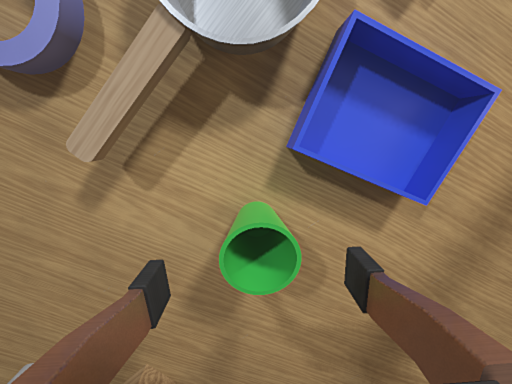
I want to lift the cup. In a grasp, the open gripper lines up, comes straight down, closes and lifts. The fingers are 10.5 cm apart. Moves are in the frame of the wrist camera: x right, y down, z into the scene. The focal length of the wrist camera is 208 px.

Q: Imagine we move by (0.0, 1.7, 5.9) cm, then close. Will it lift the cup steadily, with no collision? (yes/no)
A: yes

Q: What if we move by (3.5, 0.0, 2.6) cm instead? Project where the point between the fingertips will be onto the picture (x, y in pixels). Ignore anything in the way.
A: (305, 258)

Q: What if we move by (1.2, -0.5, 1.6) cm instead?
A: (275, 255)

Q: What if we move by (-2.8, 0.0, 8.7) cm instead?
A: (229, 239)

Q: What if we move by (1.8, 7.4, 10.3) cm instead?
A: (273, 303)
